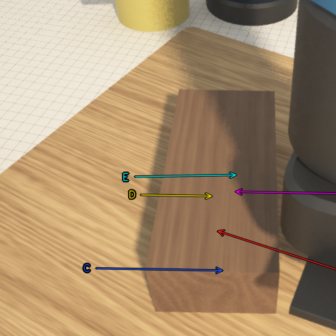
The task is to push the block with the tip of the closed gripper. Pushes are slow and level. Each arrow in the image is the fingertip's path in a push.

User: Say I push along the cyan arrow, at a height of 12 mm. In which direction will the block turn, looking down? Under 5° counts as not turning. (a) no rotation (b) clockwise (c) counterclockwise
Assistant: b

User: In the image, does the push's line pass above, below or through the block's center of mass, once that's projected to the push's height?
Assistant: Above it

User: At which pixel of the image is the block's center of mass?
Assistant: [221, 188]

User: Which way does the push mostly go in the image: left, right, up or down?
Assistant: right

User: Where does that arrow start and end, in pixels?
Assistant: From [135, 176] to [235, 175]
